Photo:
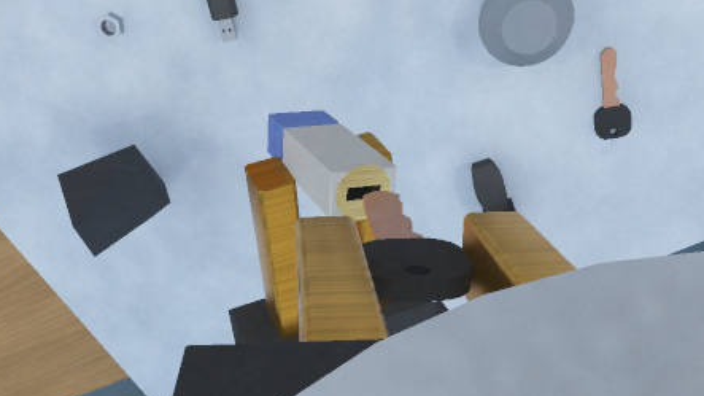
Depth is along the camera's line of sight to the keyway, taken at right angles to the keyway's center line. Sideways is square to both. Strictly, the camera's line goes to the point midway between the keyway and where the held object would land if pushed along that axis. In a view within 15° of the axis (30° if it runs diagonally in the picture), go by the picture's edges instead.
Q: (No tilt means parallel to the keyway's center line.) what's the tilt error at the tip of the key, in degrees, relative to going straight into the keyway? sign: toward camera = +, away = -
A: -19°

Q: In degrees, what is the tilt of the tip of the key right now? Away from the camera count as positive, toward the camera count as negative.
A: +19°

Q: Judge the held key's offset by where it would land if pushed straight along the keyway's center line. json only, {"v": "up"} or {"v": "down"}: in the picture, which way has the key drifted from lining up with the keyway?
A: {"v": "up"}
